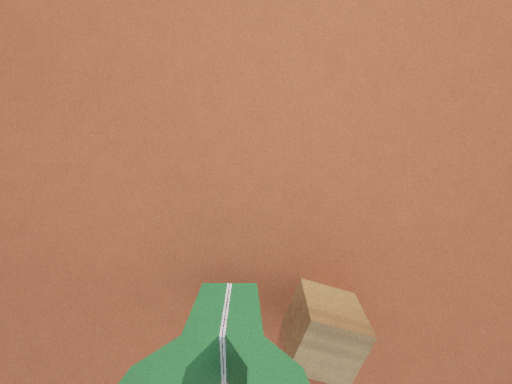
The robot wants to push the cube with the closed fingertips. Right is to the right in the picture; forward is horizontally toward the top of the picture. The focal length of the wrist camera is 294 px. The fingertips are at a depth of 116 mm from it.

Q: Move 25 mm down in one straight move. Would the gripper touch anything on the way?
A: Yes.

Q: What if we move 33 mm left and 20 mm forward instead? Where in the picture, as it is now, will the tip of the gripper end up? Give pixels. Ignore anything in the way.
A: (141, 258)
